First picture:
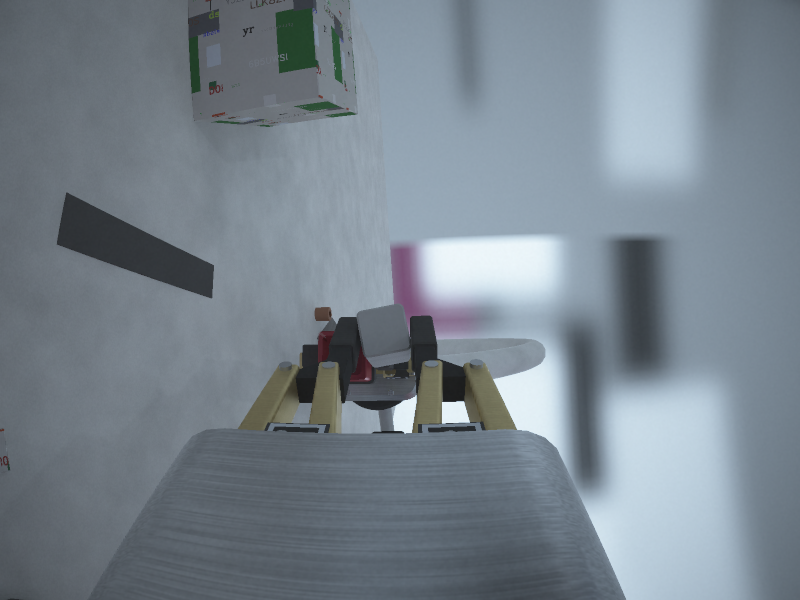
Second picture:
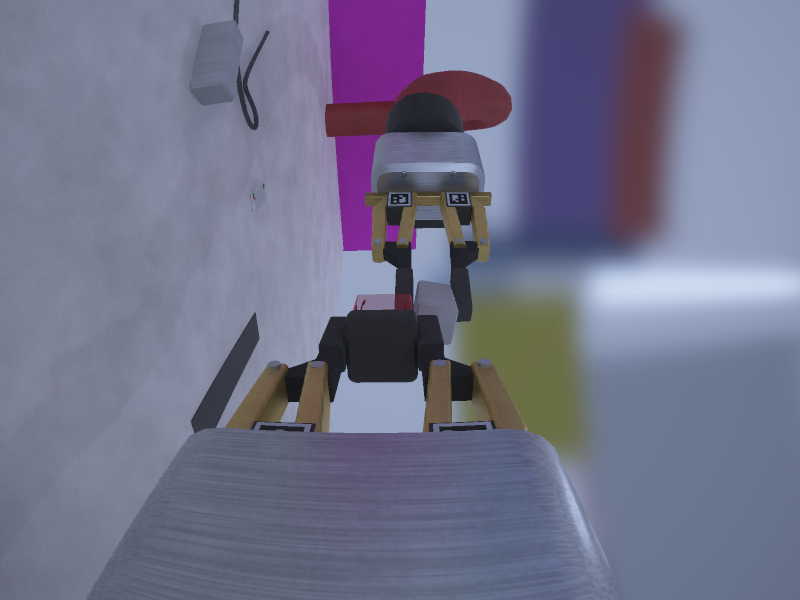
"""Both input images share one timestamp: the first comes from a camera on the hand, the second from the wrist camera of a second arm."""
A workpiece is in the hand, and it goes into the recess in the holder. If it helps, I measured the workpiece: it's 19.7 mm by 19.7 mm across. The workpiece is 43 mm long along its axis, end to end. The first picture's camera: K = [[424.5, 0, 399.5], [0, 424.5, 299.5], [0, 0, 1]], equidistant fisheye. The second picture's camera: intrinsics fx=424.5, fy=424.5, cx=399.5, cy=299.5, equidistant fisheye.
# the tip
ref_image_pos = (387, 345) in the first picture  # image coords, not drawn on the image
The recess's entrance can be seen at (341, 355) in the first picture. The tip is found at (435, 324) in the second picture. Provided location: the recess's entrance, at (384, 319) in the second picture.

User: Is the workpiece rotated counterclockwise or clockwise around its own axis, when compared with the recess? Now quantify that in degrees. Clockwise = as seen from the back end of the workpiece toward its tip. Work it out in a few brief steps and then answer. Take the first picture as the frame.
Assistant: Across its tip, its midline runs from (370, 349) to (405, 342)
Matched to the recess, that would run from (369, 345) to (406, 345)
So it's rolled about 10° counterclockwise
Answer: 10 degrees counterclockwise

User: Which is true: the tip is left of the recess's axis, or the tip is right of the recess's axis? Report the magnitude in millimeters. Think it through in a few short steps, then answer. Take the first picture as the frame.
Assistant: Tip at (387, 345), recess at (341, 355)
Gap along the axis ≈ 3.3 mm
Pushed straight in, it lands at (388, 346)
Its miss has a component of 46.6 px right
Scale that way ≈ 1.94 px/mm
Offset = 46.6 / 1.94 = 24.0 mm
Answer: 24.0 mm right

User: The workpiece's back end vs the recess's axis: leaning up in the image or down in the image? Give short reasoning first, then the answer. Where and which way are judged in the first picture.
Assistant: Tip at (387, 345)
30 mm back along its center line: (385, 335)
If it were straight, that would be at (382, 337)
The difference has a component of 2.0 px up in the image
At about 2.29 px/mm, that's 2.0 / 2.29 = 0.9 mm
Its back end leans asin(0.9 / 30) = 2° that way, so its tip points down in the image
Answer: up

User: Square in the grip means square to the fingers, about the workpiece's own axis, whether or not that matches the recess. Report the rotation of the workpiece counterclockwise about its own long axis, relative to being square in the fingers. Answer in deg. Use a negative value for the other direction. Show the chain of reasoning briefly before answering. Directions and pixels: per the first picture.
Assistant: Across its tip, its midline runs from (370, 349) to (405, 342)
Square in the fingers, that would run from (369, 345) to (406, 345)
So it's rolled about 10° counterclockwise
Answer: +10

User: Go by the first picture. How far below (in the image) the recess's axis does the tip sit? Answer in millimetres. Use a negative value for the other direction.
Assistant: -4.5

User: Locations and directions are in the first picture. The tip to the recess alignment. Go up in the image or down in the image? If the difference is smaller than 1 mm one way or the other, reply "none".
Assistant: down
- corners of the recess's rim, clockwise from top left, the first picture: (322, 335), (361, 334), (361, 375), (322, 375)
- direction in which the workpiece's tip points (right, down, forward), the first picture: [0.01, 0.25, 0.97]
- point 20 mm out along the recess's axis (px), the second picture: (385, 305)
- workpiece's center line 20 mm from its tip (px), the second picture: (433, 311)
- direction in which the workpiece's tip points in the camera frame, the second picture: [-0.04, 0.29, -0.96]
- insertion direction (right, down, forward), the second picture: [0.00, 0.32, -0.95]
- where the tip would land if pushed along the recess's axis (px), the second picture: (435, 326)

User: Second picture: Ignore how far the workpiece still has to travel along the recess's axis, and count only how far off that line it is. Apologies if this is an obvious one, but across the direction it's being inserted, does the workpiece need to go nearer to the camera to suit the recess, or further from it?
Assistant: nearer

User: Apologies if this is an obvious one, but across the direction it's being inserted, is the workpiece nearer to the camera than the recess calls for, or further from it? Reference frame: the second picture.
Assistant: further

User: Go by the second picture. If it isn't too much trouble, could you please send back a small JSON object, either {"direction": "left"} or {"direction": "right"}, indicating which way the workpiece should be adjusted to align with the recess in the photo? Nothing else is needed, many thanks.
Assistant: {"direction": "left"}

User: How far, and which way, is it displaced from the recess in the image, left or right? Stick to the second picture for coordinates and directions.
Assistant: 23.8 mm right
